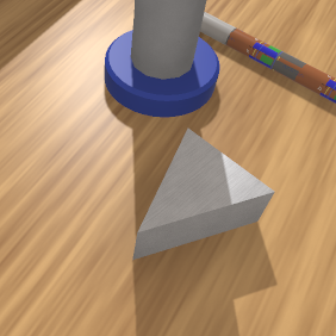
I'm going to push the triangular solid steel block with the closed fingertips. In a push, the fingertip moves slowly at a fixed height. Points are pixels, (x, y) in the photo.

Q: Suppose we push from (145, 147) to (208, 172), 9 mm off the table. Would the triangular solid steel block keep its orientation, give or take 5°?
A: No
